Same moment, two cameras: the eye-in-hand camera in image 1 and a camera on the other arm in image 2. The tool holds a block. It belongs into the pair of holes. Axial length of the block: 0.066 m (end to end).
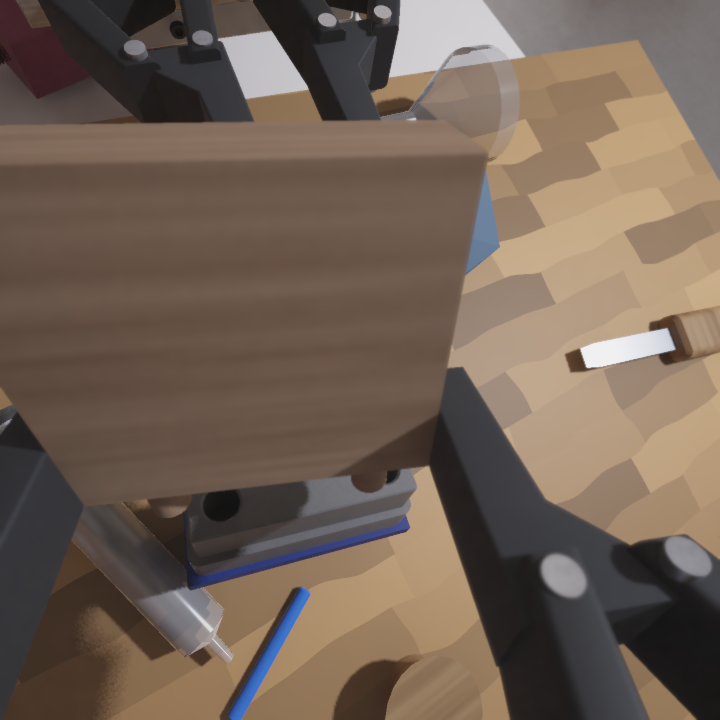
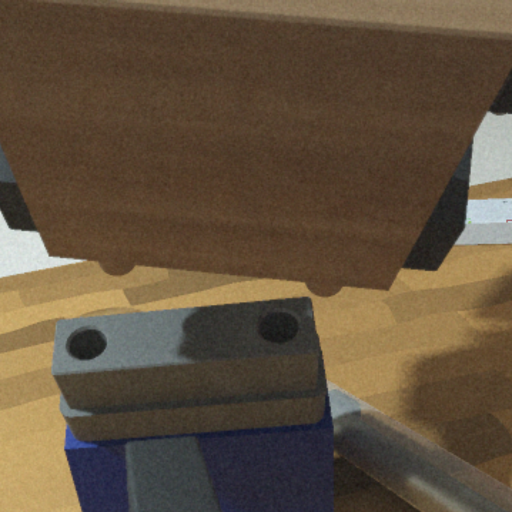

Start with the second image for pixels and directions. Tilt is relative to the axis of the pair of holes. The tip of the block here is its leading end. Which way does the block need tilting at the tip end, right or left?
Right
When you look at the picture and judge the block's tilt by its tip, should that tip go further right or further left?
The tip should go further right.
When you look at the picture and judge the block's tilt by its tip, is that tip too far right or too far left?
The tip is too far left.
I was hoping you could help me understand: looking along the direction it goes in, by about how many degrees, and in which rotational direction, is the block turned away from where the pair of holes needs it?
9° clockwise
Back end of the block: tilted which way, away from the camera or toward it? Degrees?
Toward the camera, 16°
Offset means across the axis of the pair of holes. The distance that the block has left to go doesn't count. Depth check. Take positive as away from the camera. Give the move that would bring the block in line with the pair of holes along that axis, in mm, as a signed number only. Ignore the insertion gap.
-3.5
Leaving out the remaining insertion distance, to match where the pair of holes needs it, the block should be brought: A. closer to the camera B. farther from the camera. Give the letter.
A
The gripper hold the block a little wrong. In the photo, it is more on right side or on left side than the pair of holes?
Right side
